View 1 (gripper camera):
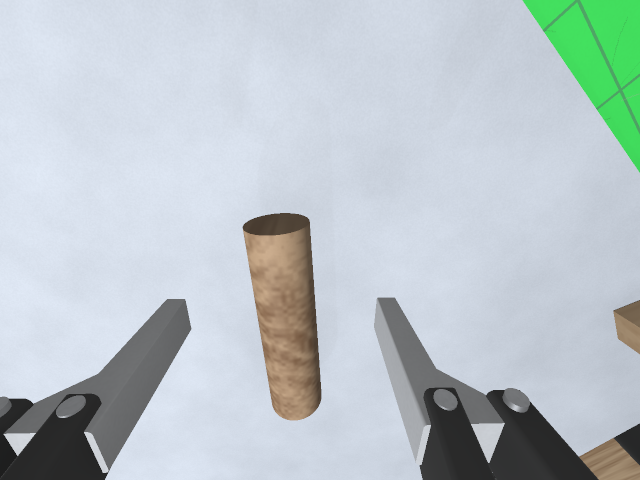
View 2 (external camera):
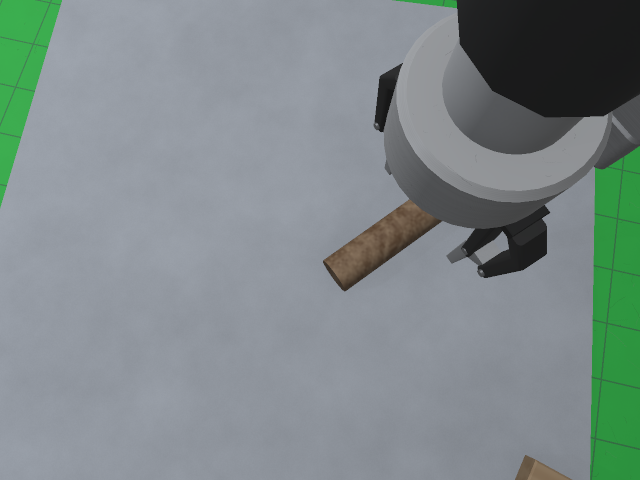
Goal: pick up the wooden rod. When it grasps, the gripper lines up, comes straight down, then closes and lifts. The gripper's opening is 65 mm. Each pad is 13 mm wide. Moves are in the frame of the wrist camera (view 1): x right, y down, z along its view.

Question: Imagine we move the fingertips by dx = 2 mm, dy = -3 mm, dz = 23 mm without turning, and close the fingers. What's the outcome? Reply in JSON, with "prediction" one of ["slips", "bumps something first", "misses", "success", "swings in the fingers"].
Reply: {"prediction": "success"}

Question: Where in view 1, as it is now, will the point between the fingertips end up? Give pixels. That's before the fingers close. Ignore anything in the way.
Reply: [295, 292]

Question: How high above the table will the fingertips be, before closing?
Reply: 15 mm

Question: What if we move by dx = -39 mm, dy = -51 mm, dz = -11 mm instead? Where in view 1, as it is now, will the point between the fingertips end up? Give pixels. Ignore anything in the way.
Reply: [153, 157]
